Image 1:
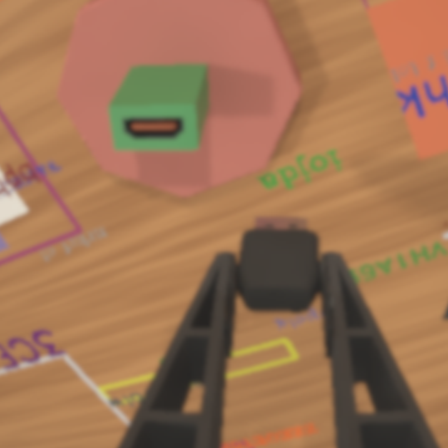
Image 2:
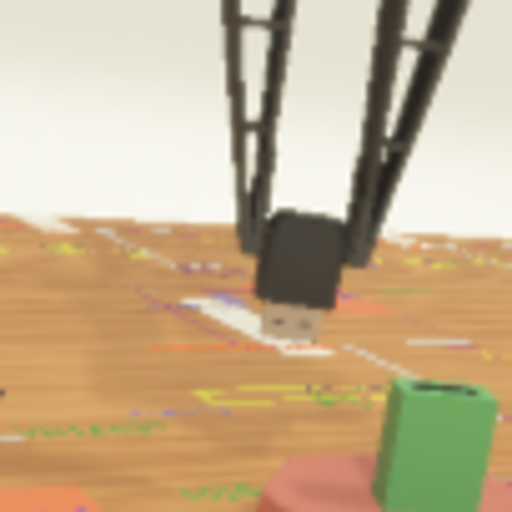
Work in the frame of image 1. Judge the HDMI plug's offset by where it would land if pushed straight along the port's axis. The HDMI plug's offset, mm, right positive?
37 mm
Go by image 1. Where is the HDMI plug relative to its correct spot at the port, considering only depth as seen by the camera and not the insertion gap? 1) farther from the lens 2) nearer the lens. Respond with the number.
1
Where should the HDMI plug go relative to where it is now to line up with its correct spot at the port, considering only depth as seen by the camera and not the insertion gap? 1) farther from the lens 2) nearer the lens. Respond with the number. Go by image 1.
2
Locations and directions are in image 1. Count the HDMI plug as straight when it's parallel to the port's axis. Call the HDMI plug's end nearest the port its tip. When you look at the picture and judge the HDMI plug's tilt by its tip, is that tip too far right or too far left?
The tip is too far right.
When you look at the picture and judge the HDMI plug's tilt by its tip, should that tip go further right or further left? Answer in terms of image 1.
The tip should go further left.
